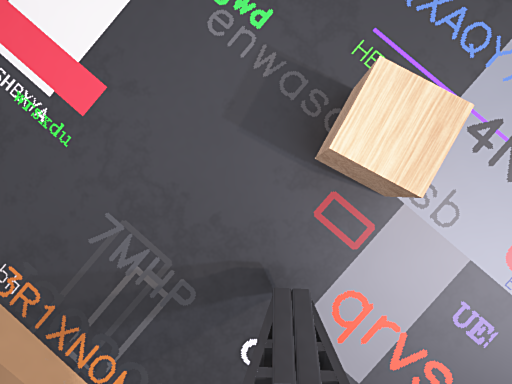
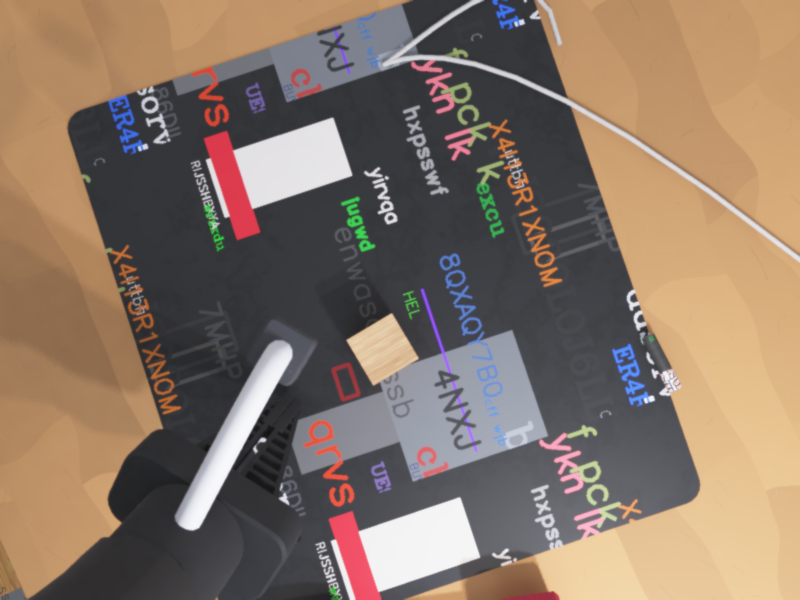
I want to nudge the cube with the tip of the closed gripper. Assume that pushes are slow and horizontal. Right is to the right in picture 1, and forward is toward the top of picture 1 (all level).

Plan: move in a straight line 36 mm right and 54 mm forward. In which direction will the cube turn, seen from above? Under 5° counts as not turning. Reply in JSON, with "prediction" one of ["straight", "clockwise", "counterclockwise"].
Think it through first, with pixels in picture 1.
The push goes from [290, 299] to [376, 171].
In picture 1, it goes mostly up.
The center of mass is at [382, 135].
The push's line passes right of the center of mass.
Pushing up, right of the center of mass, turns it counterclockwise.
Answer: {"prediction": "counterclockwise"}

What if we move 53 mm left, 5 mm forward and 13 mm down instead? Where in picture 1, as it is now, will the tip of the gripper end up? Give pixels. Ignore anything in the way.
[176, 277]
